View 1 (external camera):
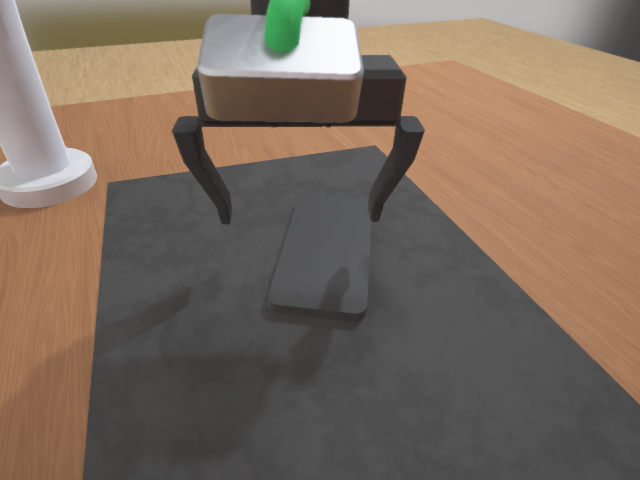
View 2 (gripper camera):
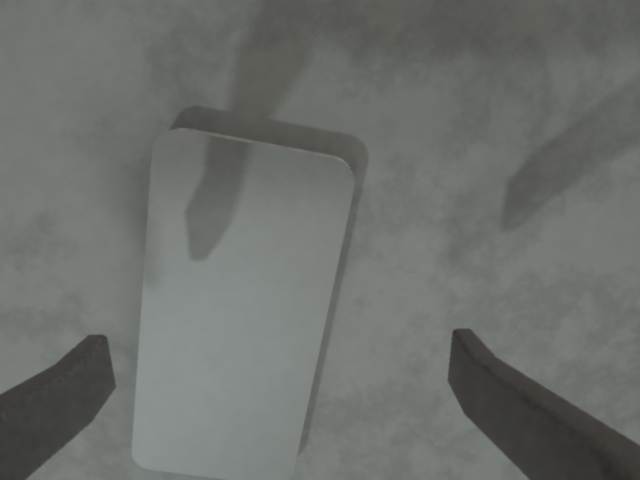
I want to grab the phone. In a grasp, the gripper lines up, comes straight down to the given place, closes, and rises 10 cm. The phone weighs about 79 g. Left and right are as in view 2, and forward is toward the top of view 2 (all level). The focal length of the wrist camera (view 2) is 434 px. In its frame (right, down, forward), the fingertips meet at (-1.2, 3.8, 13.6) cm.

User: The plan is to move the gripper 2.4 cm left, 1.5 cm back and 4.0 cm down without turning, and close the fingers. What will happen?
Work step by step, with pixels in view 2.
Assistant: Open fingertips: (100, 338) and (359, 334)
Their height above the table: 0.6 cm
Way in: clear.
The fingers overlap it by 0.3 cm from their tips.
Width at the pads: 7.6 cm
Once gripped, the pads press on it about 10° from head-on.
Weight: about 79 g
Center of mass: (233, 326), 0.4 cm horizontally from the middle of where it's gripped
The pads can hold that.
Answer: It's held firmly, and lifts cleanly.

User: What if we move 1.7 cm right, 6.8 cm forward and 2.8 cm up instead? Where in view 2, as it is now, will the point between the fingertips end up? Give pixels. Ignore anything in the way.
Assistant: (345, 149)

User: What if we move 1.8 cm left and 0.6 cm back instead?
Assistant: (225, 377)

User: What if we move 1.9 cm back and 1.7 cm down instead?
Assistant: (286, 378)

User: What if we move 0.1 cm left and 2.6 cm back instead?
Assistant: (279, 428)

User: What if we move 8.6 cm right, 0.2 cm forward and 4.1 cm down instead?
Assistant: (499, 294)

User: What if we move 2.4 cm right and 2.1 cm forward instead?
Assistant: (360, 298)
